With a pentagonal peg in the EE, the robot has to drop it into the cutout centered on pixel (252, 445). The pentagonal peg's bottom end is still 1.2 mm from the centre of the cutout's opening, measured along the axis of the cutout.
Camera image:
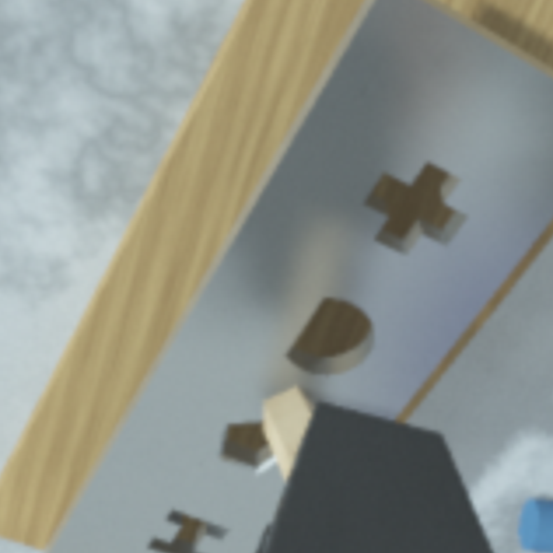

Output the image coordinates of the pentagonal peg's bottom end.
[288, 413]
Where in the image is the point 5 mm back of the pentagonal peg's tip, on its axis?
[296, 431]
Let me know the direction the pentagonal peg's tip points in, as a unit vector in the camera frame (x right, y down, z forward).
[-0.27, -0.42, 0.87]
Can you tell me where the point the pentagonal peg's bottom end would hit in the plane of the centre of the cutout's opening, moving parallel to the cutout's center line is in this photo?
[288, 408]
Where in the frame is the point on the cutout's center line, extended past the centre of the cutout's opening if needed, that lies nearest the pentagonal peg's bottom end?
[252, 451]
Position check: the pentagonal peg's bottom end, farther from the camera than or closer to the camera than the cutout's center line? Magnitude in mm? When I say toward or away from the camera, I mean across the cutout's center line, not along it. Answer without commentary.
Closer, 7.0 mm
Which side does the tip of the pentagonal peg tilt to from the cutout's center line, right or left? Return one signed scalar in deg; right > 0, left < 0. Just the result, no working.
-12
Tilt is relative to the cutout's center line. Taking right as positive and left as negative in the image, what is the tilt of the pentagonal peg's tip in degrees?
-12°
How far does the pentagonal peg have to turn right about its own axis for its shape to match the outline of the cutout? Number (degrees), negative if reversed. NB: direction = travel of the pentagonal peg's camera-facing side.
+12
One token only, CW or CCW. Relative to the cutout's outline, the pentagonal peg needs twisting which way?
CW
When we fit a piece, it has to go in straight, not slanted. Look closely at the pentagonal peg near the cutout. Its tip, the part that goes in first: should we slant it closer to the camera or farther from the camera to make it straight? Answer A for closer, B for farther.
A
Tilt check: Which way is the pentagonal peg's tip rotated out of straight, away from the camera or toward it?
The tip is rotated 13° away from the camera.
